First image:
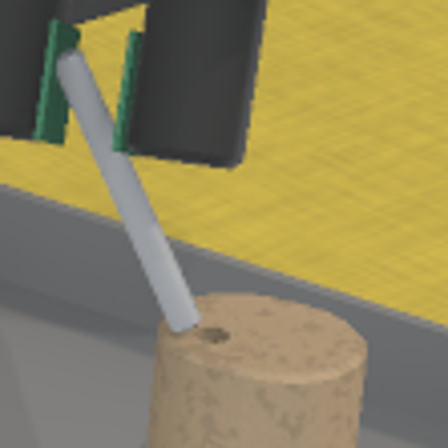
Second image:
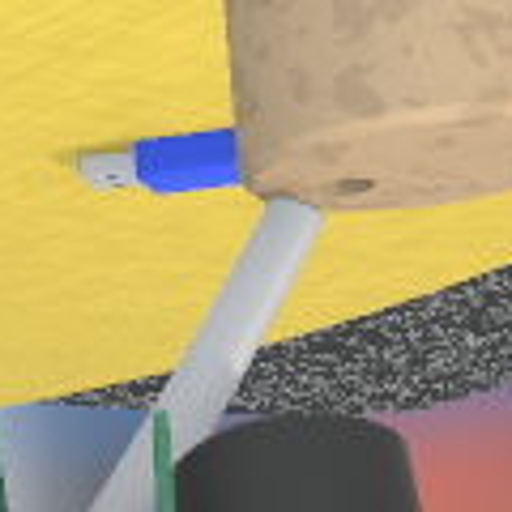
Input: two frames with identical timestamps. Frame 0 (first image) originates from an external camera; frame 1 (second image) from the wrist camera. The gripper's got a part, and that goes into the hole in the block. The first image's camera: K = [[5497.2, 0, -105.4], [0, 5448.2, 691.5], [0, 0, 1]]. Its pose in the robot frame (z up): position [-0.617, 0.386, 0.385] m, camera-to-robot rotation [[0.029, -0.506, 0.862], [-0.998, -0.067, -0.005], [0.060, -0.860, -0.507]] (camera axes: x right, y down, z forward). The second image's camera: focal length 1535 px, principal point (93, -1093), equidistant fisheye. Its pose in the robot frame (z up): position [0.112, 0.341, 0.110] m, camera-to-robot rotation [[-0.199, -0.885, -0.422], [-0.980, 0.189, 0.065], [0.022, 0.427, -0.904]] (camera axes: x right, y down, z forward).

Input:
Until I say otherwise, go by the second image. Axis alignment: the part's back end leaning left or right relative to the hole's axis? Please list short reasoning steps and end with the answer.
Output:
Tip at (299, 206)
20 mm back along its center line: (167, 445)
If it were straight, that would be at (325, 469)
The difference has a component of 154.6 px left
At about 16.41 px/mm, that's 154.6 / 16.41 = 9.4 mm
Its back end leans asin(9.4 / 20) = 28° that way, so its tip points right
=> Left
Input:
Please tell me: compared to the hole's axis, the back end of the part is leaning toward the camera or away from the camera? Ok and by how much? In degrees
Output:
Toward, 7°
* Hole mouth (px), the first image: (211, 335)
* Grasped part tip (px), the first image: (187, 327)
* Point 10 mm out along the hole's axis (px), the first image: (219, 263)
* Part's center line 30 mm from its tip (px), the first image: (93, 116)
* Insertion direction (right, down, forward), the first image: [-0.06, 0.86, 0.51]
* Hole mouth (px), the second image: (343, 188)
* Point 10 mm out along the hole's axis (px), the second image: (359, 317)
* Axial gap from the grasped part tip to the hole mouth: 0.9 mm
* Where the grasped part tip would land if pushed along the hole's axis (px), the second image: (298, 194)
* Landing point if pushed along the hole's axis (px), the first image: (187, 333)
